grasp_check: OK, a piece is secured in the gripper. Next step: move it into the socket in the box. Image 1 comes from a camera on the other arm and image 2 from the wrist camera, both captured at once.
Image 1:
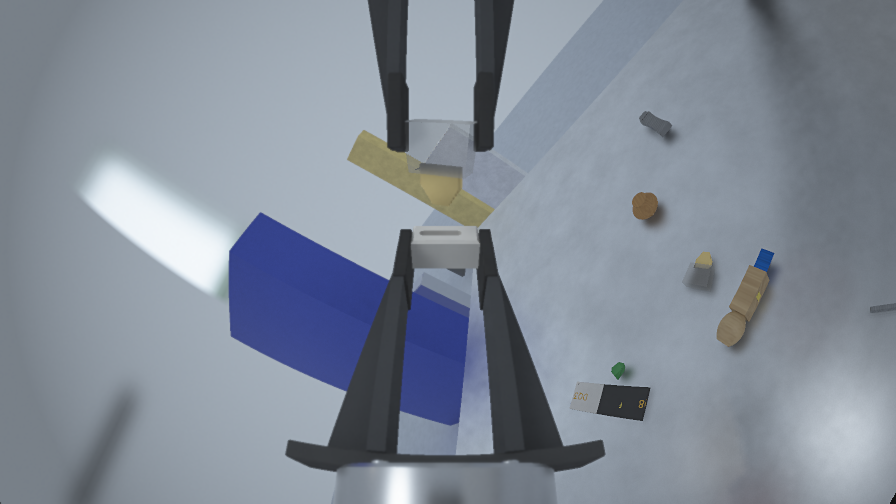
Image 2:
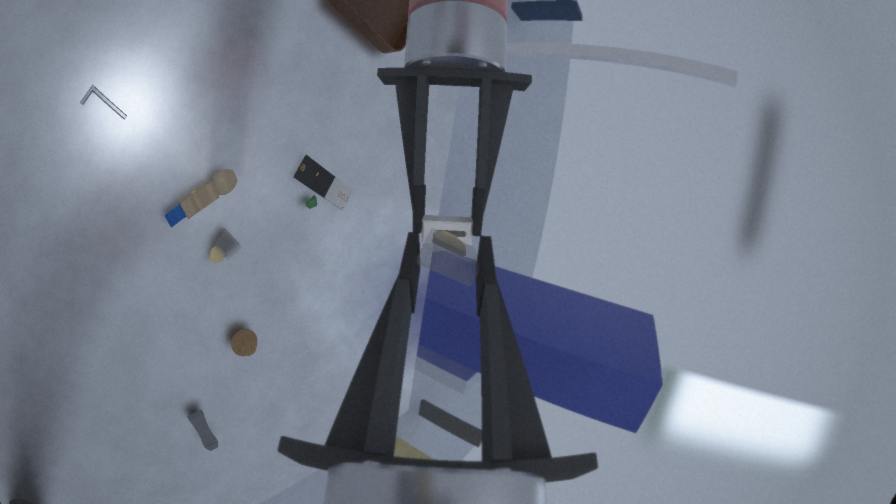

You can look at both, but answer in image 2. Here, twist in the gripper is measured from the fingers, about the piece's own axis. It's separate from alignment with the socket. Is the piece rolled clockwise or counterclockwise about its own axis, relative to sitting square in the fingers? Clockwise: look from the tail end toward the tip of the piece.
clockwise
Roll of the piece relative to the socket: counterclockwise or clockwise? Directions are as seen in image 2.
clockwise
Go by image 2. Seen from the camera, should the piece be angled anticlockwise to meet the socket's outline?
Yes
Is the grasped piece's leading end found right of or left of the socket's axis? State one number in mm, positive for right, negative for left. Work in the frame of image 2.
0
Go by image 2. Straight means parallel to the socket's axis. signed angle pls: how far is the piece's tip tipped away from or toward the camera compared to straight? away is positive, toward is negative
-7.1°
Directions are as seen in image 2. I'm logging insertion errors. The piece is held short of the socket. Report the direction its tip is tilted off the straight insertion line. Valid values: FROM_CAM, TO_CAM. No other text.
TO_CAM
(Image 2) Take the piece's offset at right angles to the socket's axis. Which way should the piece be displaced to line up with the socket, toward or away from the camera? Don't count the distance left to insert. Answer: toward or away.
away
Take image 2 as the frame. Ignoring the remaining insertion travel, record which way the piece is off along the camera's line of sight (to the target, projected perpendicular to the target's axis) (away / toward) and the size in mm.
Toward, 5 mm
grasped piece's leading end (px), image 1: (440, 204)
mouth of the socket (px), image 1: (440, 232)
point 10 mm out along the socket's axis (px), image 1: (440, 215)
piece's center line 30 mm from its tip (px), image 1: (440, 136)
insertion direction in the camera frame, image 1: [0.00, 0.82, 0.57]
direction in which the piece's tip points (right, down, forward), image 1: [0.00, 0.88, 0.47]
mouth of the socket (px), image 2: (450, 233)
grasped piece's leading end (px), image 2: (449, 234)
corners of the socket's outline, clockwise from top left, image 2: (434, 229), (466, 231), (466, 237), (434, 235)
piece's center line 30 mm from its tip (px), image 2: (448, 258)
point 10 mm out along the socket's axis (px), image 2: (450, 238)
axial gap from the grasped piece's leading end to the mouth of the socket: 18 mm
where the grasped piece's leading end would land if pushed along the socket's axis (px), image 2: (450, 225)
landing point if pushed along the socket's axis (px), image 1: (441, 239)
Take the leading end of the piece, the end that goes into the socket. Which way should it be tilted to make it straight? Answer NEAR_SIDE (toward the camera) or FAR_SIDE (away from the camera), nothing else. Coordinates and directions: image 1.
FAR_SIDE
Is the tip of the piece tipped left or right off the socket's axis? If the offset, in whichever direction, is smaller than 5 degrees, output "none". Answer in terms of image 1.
none
